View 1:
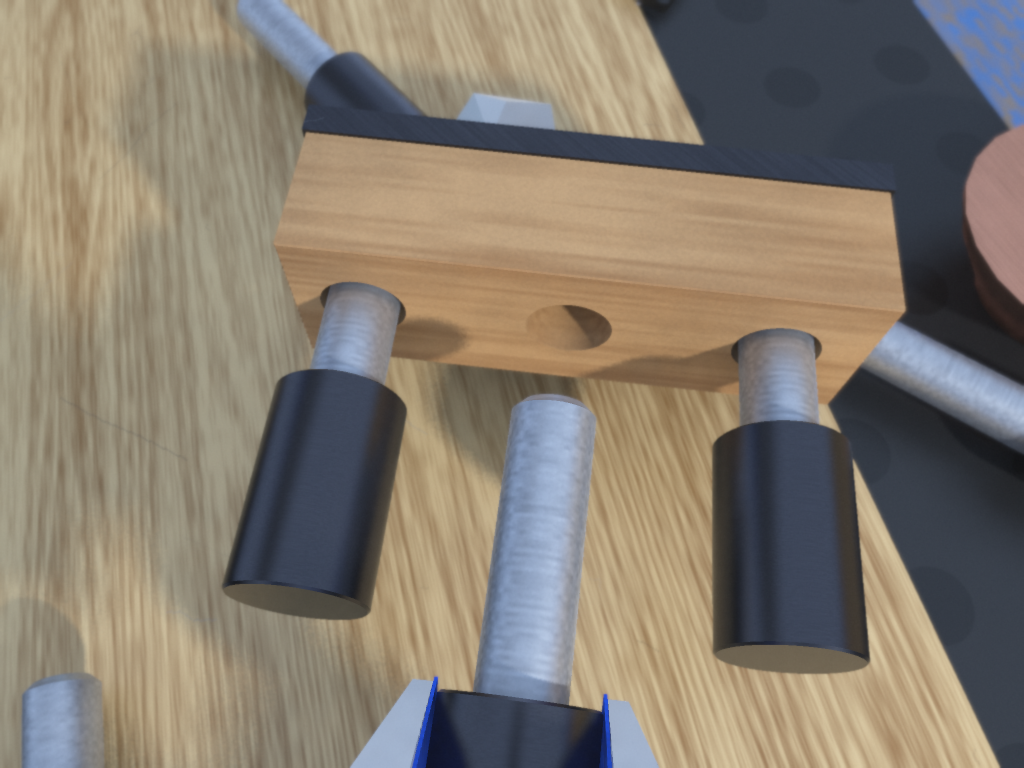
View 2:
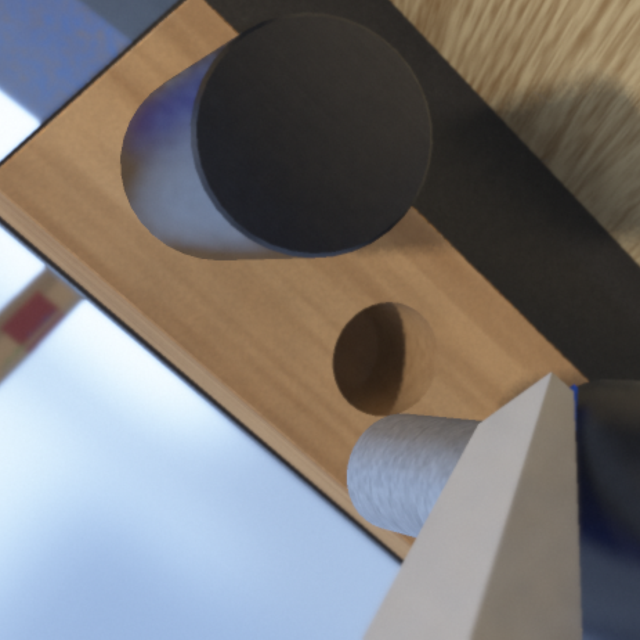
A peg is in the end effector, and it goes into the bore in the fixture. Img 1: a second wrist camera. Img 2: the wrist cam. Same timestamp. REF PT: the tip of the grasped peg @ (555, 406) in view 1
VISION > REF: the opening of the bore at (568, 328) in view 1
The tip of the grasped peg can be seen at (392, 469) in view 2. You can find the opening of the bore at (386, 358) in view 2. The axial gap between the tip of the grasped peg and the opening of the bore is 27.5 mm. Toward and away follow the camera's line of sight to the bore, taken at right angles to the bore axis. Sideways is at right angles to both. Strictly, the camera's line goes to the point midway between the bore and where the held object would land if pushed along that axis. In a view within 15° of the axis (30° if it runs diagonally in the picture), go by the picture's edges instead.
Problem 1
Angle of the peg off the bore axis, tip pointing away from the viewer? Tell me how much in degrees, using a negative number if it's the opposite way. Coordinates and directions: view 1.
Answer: -5.1
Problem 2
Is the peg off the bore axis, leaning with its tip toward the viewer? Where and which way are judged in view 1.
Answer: Yes
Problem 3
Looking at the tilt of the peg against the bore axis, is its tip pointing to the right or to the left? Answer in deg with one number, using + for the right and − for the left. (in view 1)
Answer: 1.3
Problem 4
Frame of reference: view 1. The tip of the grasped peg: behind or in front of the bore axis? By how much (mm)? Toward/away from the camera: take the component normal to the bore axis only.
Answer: 17 mm in front
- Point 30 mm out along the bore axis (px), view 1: (557, 453)
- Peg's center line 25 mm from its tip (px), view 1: (539, 536)
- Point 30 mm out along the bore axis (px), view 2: (460, 371)
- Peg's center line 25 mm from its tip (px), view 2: (478, 485)
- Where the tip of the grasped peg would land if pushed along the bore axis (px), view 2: (330, 445)
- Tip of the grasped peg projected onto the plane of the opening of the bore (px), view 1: (566, 285)
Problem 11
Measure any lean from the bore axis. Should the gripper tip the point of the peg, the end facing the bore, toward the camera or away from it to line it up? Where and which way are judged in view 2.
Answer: Away from it
